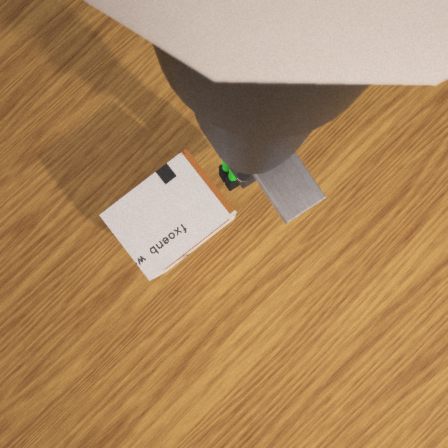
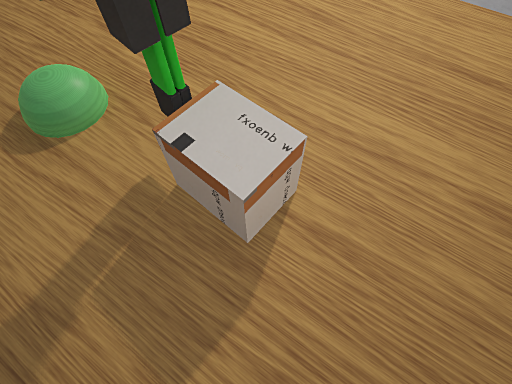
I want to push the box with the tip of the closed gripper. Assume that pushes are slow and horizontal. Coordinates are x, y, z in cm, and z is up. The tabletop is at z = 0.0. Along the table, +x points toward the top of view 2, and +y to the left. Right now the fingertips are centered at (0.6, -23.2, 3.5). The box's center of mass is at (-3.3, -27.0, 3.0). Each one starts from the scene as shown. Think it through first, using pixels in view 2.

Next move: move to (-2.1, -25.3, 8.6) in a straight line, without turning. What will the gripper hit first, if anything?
Path of the gripper's tip: (179, 114) to (191, 80)
Height above the table: 3.5 cm to 8.6 cm
After 1.5 cm, a finger hits the box at (196, 96).
Answer: The box

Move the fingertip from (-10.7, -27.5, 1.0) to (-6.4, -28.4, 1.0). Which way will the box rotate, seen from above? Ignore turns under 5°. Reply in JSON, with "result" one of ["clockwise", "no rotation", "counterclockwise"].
Center of mass: (232, 163)
Path: (239, 288) to (255, 220)
Looking along the push, its line passes 2.0 cm right of the center of mass.
Pushing on the right turns it counterclockwise.
Answer: {"result": "counterclockwise"}

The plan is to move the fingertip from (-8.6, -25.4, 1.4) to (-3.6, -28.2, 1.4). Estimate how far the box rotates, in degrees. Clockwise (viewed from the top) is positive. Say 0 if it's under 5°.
Center of mass: (232, 163)
Path: (204, 250) to (251, 180)
Looking along the push, its line passes 1.1 cm right of the center of mass.
Pushing on the right turns it counterclockwise.
Answer: -26

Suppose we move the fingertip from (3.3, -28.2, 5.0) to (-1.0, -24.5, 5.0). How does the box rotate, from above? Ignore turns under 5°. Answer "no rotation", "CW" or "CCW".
Center of mass: (232, 163)
Path: (251, 68) to (190, 115)
Looking along the push, its line passes 3.4 cm right of the center of mass.
Pushing on the right turns it counterclockwise.
Answer: CCW

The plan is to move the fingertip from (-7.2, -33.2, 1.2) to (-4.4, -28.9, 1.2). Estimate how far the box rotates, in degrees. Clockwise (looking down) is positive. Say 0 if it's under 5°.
Center of mass: (232, 163)
Path: (329, 230) to (261, 192)
Looking along the push, its line passes 0.1 cm right of the center of mass.
That leaves almost no lever to turn it.
Answer: 0
